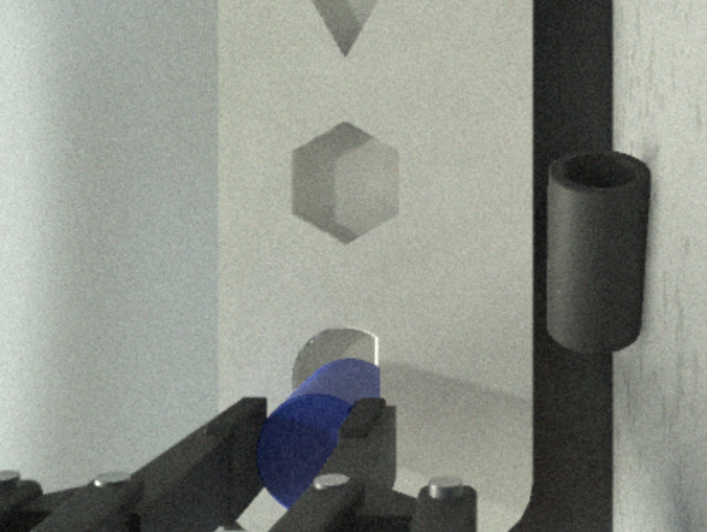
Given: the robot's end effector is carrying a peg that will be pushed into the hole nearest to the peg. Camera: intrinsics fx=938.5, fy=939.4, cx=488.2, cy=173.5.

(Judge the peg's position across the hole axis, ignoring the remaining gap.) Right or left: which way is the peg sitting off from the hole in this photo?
right
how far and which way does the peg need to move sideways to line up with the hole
2.5 mm left
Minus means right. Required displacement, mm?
2.5 mm
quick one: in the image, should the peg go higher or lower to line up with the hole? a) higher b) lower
a
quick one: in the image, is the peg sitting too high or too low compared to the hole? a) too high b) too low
b
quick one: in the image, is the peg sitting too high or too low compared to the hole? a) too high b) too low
b
